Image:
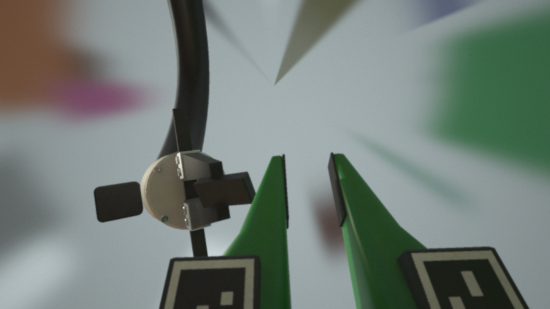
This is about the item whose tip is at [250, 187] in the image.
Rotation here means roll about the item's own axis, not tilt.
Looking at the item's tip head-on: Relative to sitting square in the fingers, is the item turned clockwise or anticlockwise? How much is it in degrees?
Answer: 22° anticlockwise

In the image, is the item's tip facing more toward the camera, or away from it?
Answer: toward
